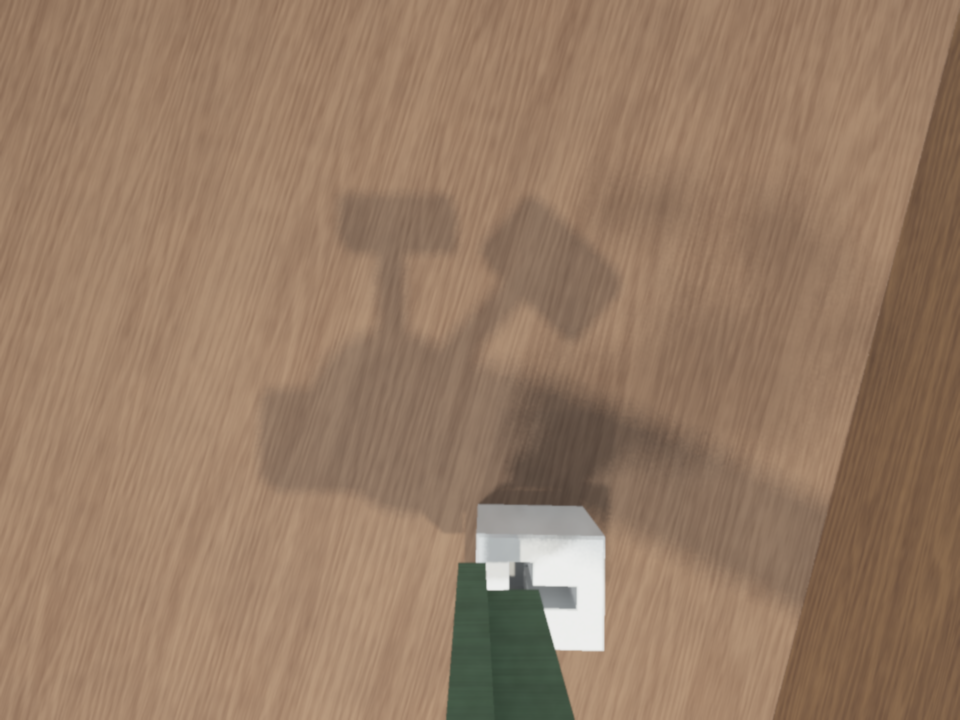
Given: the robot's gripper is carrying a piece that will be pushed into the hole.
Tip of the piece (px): (498, 601)
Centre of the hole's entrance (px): (542, 597)
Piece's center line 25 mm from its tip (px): (501, 636)
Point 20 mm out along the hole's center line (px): (548, 618)
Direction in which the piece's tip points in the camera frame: [-0.01, 0.00, 1.00]
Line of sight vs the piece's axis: 29 degrees
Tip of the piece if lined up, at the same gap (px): (554, 641)
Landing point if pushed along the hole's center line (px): (495, 564)
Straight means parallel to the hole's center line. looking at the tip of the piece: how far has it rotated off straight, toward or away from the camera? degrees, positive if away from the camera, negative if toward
-2°
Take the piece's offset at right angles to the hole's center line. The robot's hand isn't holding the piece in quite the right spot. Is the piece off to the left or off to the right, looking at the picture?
It's off to the left.
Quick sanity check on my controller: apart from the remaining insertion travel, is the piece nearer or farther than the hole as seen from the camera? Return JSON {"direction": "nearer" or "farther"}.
{"direction": "nearer"}
